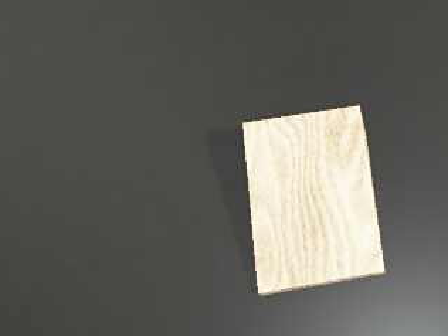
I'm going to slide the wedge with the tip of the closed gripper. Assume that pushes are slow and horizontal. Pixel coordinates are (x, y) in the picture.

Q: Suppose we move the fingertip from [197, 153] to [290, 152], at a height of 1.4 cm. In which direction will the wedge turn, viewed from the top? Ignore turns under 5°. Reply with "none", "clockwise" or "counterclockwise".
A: clockwise
